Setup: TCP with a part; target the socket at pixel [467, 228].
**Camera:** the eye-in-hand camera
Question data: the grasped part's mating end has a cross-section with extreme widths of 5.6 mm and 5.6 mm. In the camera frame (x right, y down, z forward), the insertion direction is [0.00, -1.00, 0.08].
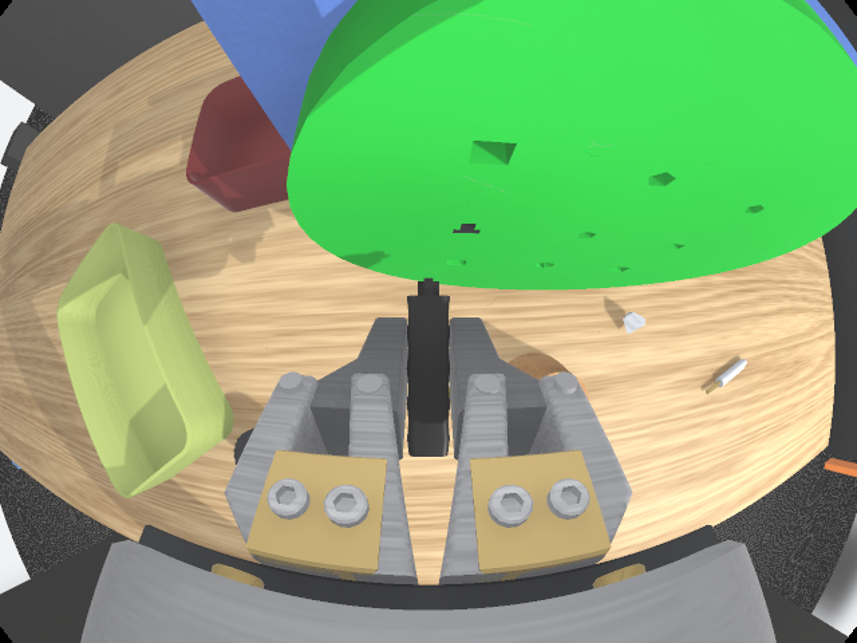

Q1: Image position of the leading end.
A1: (428,280)
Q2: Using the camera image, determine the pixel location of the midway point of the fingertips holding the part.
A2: (428,344)
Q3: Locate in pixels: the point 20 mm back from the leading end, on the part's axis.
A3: (428,358)
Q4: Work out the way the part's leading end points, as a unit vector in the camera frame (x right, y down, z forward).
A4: [0.00, -1.00, 0.08]
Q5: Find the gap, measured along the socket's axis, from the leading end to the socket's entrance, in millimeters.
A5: 10.9
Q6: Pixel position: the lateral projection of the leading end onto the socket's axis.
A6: (468,272)
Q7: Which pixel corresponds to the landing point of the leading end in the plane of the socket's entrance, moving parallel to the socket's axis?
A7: (428,240)
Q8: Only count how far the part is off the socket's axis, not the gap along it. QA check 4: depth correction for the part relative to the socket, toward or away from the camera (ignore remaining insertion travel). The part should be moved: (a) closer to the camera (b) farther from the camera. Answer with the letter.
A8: a
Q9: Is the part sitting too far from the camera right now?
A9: Yes
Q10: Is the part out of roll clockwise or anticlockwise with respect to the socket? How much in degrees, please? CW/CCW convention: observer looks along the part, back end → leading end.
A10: Unclear from this view: probably between 25 degrees clockwise and 4 degrees anticlockwise. I'd look again from closer, or from another side.
